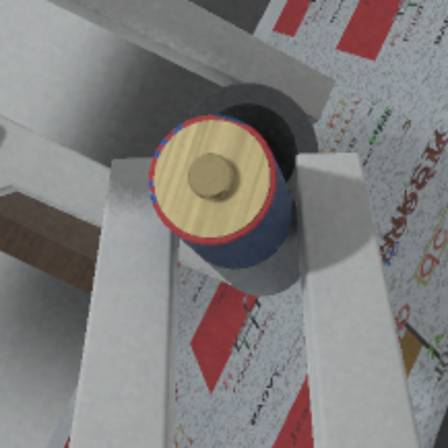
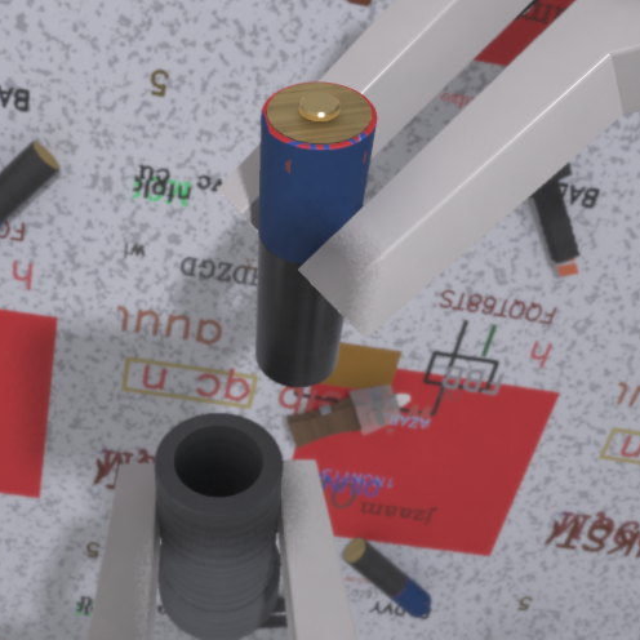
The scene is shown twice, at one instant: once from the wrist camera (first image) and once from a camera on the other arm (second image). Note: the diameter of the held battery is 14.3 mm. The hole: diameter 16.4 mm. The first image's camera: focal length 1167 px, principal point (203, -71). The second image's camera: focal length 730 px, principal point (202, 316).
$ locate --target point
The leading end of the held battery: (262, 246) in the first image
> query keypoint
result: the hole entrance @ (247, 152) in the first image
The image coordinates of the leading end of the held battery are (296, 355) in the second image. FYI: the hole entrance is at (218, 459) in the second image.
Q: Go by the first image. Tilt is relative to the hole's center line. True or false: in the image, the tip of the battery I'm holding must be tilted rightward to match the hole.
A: False
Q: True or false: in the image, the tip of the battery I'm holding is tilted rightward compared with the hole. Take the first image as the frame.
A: True
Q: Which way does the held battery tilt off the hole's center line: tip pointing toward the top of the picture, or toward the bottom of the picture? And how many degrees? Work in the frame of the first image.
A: 5° down
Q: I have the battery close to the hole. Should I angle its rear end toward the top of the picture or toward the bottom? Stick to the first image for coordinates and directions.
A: Bottom
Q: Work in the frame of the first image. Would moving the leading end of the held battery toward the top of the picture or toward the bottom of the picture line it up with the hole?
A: Up
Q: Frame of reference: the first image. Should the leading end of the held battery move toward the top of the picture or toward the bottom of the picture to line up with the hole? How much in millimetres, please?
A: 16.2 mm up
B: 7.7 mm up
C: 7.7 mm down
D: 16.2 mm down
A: A
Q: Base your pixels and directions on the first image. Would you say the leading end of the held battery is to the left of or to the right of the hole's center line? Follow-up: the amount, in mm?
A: 1.9 mm right
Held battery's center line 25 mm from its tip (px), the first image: (240, 217)
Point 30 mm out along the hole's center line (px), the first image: (249, 124)
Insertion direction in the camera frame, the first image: [0.03, 0.31, 0.95]
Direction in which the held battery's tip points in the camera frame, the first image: [0.16, 0.40, 0.90]
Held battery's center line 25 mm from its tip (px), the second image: (305, 254)
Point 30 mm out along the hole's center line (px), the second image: (218, 339)
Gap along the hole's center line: 17.8 mm
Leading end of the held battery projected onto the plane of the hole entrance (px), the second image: (289, 422)
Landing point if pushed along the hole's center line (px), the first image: (260, 252)
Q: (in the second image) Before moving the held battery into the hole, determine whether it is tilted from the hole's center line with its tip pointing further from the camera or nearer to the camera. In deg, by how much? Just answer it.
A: 9° further
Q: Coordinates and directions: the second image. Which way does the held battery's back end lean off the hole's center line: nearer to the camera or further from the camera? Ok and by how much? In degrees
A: 9° nearer
